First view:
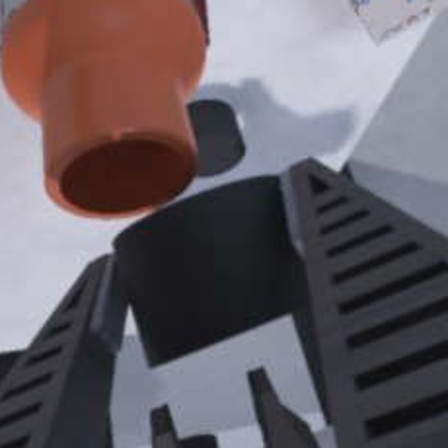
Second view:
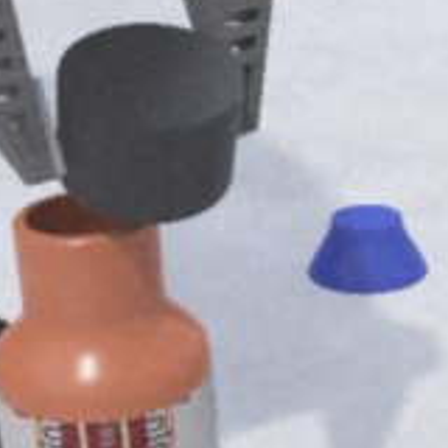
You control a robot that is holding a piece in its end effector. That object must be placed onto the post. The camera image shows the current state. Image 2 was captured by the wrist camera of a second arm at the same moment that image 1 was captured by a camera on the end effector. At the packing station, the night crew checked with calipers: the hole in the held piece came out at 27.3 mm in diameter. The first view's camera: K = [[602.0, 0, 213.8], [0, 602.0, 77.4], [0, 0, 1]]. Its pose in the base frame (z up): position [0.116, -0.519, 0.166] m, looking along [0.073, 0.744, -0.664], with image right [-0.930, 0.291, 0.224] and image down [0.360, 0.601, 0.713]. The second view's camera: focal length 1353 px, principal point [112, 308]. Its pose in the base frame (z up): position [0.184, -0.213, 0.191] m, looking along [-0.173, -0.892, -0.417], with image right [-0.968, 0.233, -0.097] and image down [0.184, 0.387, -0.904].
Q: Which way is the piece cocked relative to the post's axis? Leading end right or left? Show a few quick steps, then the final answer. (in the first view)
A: Leading end at [200, 211]
10 mm back along its center line: [221, 270]
If it were straight, that would be at [213, 266]
The difference has a component of 8.0 px right
At about 6.29 px/mm, that's 8.0 / 6.29 = 1.3 mm
Its back end leans asin(1.3 / 10) = 7° that way, so its leading end points left
=> left

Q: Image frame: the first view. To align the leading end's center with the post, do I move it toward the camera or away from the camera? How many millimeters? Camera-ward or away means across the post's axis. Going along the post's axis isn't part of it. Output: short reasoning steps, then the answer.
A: The first view: leading end at [200, 211], post at [124, 179]
The second view: leading end at [144, 168], post at [84, 213]
Let g be the gap along the axis, d the offset away from the first view's camera, and s the offset to the right in the first view
s ≈ 11.5 mm
In the first view it looks 7.5 mm out along the axis: 0.83 g + 0.56 d - 0.04 s = 7.5
In the second view it looks 6.6 mm out along the axis: 0.94 g - 0.35 d - 0.03 s = 6.6
Solving: g = 8.2 mm, d = 2.1 mm
=> toward, 2.1 mm

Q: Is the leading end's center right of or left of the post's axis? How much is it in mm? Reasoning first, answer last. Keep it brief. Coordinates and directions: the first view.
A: Leading end at [200, 211], post at [124, 179]
Gap along the axis ≈ 8.2 mm
Pushed straight on, it lands at [190, 171]
Its miss has a component of 66.8 px right
Scale that way ≈ 5.79 px/mm
Offset = 66.8 / 5.79 = 11.5 mm
=> right, 11.5 mm

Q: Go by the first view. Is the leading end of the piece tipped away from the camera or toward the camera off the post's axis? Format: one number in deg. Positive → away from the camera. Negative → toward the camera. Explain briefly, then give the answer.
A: If it were straight, the piece would be seen about 60° from end-on
It's seen about 80° from end-on
Its back end leans 80 - 60 = 20° away from the camera, so its leading end points toward the camera
=> -20
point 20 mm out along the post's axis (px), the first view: [141, 289]
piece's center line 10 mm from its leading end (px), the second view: [147, 121]
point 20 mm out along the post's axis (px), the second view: [72, 104]
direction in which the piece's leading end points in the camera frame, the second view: [-0.03, 0.72, 0.70]
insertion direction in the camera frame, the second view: [0.10, 0.90, 0.42]
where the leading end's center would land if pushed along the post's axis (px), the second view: [148, 212]

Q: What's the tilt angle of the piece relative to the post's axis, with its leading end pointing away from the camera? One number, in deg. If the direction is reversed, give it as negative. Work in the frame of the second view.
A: 20

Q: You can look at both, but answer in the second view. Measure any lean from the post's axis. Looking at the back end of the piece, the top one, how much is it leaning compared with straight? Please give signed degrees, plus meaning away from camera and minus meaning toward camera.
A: -20°

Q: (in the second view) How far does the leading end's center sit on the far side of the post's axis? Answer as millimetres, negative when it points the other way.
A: -2.8
